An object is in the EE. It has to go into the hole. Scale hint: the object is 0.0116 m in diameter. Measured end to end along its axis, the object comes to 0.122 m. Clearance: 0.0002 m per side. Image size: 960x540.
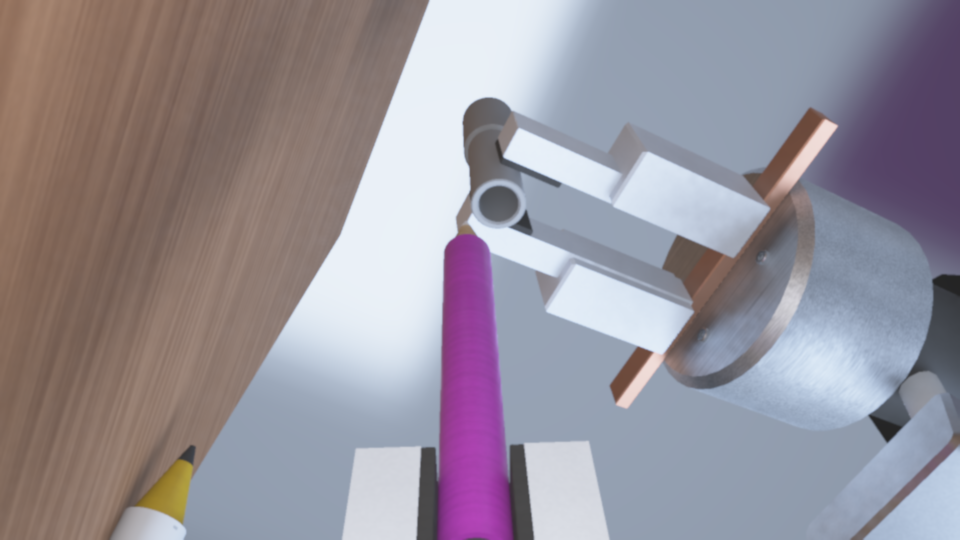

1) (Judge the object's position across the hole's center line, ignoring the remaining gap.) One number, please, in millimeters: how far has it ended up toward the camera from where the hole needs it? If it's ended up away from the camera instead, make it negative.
+9.2 mm
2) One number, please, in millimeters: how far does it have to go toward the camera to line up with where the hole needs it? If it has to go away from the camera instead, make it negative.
-9.2 mm
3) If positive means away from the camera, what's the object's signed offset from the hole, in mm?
-9.2 mm
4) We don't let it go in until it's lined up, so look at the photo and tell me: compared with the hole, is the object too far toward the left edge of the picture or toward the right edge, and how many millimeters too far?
Toward the left edge, 9.5 mm
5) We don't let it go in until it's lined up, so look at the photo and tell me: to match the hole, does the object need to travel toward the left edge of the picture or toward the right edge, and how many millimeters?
Toward the right edge, 9.5 mm
